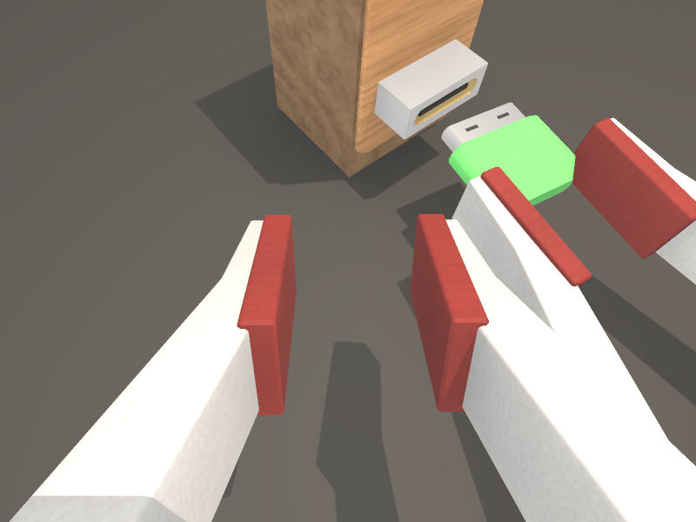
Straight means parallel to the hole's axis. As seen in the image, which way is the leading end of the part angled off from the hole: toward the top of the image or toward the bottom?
top
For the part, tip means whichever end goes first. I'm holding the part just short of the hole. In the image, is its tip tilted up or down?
Up
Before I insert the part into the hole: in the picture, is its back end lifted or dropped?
Dropped
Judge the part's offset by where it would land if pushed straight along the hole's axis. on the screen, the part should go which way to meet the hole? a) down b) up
a
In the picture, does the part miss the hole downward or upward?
It misses upward in the picture.
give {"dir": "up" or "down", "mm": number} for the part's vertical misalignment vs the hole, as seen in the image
{"dir": "up", "mm": 1.3}
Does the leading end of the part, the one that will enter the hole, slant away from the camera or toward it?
away
